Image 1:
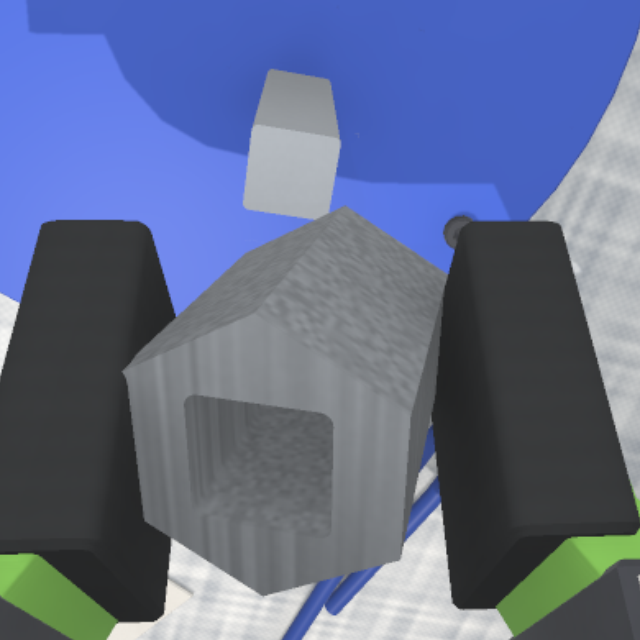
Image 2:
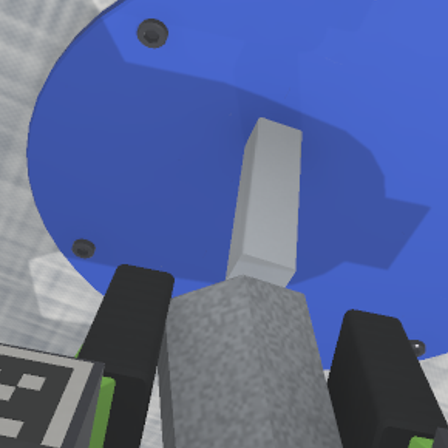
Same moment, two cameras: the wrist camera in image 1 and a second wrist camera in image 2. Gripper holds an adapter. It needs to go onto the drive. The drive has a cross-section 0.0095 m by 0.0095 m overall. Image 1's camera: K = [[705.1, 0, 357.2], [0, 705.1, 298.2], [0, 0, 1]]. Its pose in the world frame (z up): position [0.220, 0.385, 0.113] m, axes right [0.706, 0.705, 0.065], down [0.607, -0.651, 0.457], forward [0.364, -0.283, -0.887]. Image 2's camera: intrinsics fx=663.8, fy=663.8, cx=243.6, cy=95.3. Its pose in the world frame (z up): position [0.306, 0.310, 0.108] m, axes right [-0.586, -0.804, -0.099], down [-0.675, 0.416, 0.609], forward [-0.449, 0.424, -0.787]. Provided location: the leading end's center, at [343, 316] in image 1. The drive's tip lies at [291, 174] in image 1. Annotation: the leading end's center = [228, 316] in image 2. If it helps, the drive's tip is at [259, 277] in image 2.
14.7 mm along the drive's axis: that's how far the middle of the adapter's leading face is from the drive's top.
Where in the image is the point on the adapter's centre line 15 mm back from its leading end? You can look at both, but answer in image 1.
[299, 395]

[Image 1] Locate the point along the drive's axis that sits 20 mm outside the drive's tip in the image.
[286, 246]

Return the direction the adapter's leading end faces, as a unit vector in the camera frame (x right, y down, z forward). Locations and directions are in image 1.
[0.21, -0.38, 0.90]

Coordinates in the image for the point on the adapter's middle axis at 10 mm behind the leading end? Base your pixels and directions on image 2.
[239, 388]

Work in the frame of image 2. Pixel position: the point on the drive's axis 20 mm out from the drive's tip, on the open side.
[248, 393]

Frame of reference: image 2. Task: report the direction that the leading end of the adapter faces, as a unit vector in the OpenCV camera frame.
[-0.16, -0.69, 0.71]

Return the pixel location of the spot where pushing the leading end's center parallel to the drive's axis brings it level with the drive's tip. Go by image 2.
[239, 235]

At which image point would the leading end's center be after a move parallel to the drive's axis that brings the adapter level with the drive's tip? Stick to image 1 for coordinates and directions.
[337, 255]

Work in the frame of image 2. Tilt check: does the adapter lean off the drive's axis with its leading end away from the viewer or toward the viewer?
toward

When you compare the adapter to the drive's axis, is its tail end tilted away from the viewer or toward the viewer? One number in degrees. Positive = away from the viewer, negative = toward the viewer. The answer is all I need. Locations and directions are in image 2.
+5.6

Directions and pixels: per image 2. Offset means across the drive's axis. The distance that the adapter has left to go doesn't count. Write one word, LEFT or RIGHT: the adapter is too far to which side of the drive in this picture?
LEFT

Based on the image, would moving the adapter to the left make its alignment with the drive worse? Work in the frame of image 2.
Yes

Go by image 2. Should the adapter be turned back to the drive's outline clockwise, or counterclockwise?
clockwise

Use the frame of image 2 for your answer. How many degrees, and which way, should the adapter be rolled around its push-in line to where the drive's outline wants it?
9.1° clockwise.

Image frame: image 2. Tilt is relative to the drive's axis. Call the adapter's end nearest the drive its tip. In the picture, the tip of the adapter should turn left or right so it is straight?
right

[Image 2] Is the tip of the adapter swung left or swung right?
It's swung left.

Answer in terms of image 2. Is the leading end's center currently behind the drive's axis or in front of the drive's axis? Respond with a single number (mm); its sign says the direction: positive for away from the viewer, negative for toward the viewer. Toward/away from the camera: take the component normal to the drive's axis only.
-10

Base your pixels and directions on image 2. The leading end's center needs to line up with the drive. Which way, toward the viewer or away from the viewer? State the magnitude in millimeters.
10 mm away

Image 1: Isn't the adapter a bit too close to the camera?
No

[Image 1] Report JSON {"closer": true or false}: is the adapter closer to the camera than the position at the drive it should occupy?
{"closer": false}
